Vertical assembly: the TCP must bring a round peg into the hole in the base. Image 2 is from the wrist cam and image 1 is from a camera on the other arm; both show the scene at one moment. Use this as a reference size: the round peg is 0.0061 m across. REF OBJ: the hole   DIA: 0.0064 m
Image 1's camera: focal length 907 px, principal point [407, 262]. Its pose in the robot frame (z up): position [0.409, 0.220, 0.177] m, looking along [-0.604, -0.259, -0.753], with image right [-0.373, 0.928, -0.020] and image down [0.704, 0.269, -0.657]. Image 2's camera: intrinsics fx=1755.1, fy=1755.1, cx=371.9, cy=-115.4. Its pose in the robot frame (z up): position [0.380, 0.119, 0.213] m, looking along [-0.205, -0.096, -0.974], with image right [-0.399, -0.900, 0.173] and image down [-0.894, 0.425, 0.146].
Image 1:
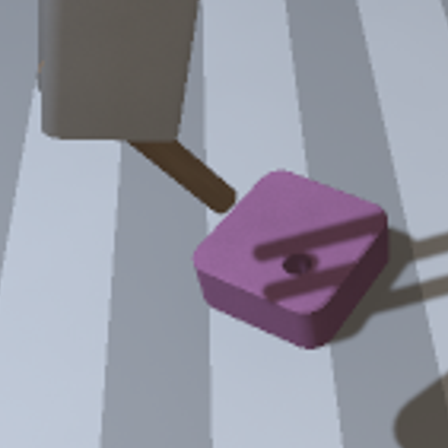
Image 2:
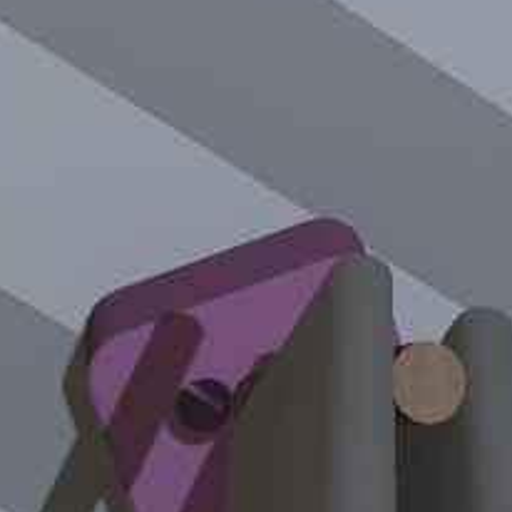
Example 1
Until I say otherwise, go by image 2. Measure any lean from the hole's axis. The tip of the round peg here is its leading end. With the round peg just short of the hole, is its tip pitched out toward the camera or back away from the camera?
Back away from the camera
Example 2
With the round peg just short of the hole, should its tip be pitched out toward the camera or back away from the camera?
Out toward the camera
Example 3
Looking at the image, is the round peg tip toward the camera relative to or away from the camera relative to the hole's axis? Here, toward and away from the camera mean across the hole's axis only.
toward
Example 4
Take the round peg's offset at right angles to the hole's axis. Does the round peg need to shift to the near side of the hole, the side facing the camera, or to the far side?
far
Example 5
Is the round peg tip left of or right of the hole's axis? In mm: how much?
right, 5.9 mm
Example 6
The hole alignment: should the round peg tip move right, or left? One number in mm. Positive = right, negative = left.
-5.9
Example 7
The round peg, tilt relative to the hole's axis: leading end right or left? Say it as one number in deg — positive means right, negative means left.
-15
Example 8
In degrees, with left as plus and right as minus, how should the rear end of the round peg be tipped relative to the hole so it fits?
+15°
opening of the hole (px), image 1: [297, 263]
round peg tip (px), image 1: [224, 201]
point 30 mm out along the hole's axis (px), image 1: [280, 167]
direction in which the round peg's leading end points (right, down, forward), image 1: [0.45, 0.45, 0.77]
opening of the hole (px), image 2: [205, 407]
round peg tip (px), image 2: [260, 403]
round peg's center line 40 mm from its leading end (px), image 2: [399, 385]
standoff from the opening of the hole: 26.4 mm
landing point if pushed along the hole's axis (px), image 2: [235, 304]
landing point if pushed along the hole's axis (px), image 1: [244, 283]
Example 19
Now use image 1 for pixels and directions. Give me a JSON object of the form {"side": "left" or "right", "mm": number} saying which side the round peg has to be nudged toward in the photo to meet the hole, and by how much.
{"side": "right", "mm": 12.5}
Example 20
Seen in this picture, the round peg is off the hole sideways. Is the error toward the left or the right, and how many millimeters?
Toward the left, 12.5 mm
